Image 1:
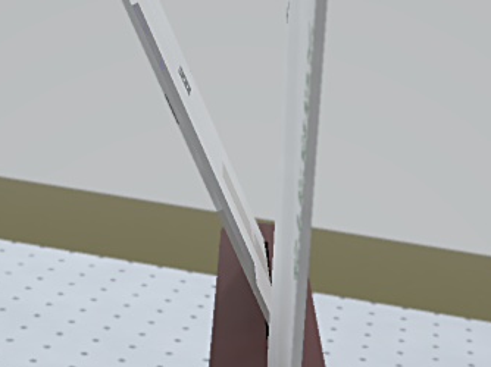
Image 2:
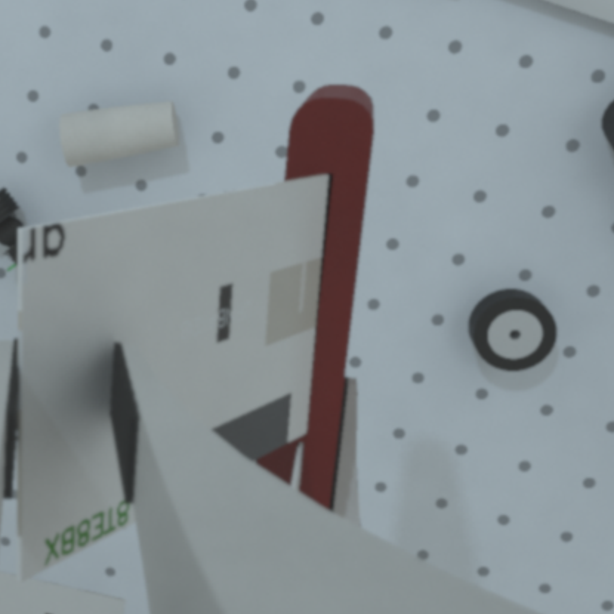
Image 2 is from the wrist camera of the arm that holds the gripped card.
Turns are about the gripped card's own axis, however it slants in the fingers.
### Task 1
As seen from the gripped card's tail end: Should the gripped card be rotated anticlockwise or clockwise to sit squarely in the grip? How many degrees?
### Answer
2° clockwise
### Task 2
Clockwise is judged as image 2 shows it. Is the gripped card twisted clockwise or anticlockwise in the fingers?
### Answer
anticlockwise
